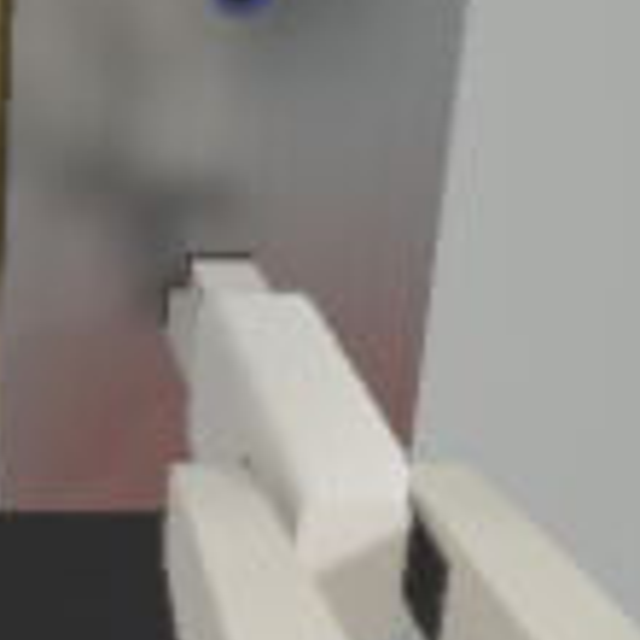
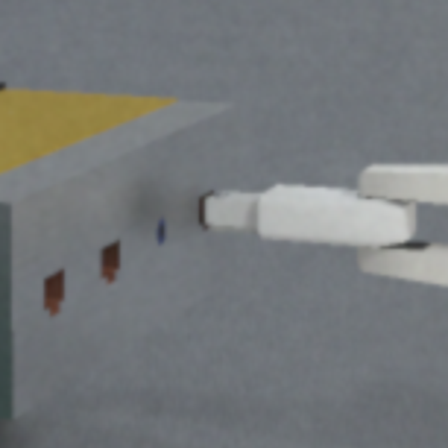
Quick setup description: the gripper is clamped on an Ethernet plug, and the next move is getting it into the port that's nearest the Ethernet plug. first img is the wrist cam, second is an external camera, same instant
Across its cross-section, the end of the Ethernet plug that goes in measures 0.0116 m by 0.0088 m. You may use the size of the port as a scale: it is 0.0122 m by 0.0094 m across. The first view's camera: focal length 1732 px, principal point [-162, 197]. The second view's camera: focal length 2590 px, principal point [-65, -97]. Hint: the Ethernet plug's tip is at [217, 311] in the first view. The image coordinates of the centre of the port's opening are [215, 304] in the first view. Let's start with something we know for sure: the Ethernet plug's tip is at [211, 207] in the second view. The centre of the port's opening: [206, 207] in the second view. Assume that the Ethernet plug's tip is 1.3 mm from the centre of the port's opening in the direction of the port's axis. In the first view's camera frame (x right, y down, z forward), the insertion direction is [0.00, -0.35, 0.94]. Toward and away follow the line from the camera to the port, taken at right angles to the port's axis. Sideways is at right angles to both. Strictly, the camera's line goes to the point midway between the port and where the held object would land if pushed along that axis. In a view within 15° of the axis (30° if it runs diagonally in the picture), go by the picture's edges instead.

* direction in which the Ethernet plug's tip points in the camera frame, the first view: [0.00, -0.35, 0.94]
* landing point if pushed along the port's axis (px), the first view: [215, 306]
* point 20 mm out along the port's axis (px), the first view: [256, 387]
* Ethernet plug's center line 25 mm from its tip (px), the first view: [271, 420]
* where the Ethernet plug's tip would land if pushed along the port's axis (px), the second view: [207, 207]
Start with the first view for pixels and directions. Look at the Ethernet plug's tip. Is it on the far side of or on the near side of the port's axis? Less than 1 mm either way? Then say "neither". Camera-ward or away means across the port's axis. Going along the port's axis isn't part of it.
neither
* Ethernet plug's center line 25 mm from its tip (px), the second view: [305, 214]
